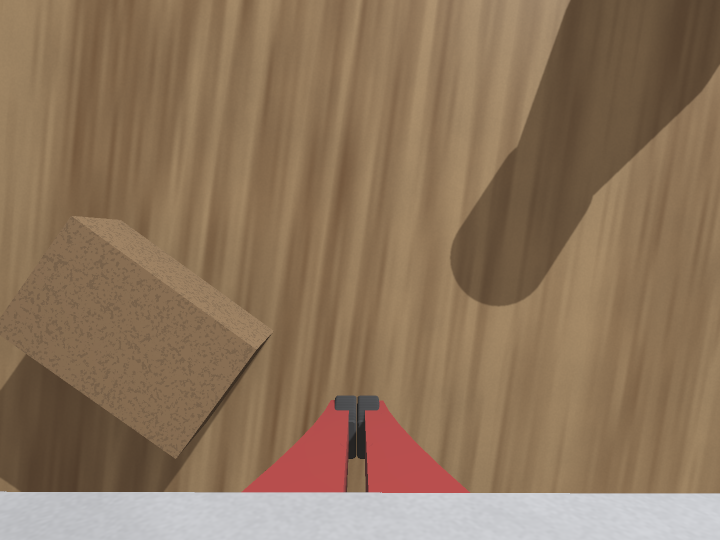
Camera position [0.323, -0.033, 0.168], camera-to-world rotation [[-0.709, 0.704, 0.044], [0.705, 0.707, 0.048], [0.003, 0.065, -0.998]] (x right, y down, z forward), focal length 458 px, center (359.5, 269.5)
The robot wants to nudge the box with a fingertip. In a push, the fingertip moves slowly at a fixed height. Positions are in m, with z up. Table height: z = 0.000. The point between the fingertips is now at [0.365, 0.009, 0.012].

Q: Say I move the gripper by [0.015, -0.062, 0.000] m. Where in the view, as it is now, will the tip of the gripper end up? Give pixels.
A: [197, 316]

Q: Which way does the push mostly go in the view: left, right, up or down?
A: left

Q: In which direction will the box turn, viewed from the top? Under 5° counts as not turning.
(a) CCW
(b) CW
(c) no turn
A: a
